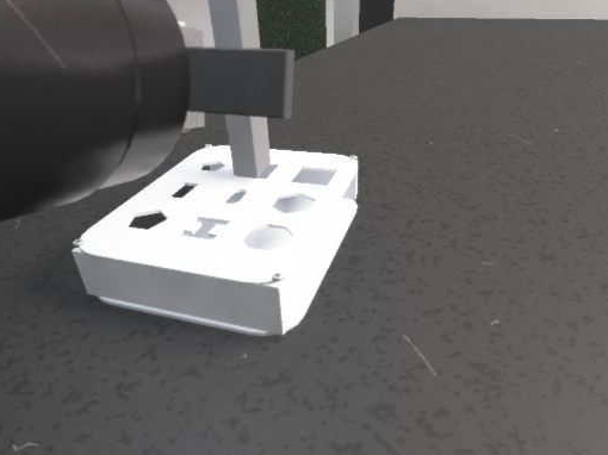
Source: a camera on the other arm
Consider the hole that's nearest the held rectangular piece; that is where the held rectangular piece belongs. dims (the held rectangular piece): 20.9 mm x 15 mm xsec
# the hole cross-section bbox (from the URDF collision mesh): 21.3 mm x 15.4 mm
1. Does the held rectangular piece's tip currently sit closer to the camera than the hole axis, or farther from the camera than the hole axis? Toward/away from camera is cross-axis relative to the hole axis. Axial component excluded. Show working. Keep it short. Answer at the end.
Bottom at [252, 170], hole at [261, 170]
Gap along the axis ≈ 2.3 mm
Pushed straight in, it lands at [253, 173]
Its miss has a component of 2.4 px closer to the camera
Scale that way ≈ 0.68 px/mm
Offset = 2.4 / 0.68 = 3.5 mm
=> closer
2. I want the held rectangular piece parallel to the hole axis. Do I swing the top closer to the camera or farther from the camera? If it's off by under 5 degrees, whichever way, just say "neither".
neither
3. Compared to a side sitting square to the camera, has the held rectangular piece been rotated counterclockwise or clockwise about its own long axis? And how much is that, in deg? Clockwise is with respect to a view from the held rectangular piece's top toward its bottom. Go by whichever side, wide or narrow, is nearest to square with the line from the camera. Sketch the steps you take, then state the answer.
Across its bottom, its midline runs from [242, 168] to [263, 171]
Square to the camera, that would run from [241, 171] to [264, 168]
So it's rolled about 27° clockwise
=> clockwise, 27 degrees
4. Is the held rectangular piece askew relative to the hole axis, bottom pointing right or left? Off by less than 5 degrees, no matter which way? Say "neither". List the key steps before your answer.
Bottom at [252, 170]
50 mm back along its center line: [242, 82]
If it were straight, that would be at [243, 80]
The difference has a component of 1.0 px left
At about 1.93 px/mm, that's 1.0 / 1.93 = 0.5 mm
Its top leans asin(0.5 / 50) = 1° that way, so its bottom points right
=> neither
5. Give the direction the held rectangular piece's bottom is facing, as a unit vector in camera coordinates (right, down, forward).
[0.06, 0.79, 0.61]
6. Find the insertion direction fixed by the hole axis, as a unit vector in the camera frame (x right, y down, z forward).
[0.06, 0.83, 0.56]
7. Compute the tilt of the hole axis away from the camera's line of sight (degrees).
67 degrees
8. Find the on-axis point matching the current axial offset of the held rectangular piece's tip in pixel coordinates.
[260, 167]
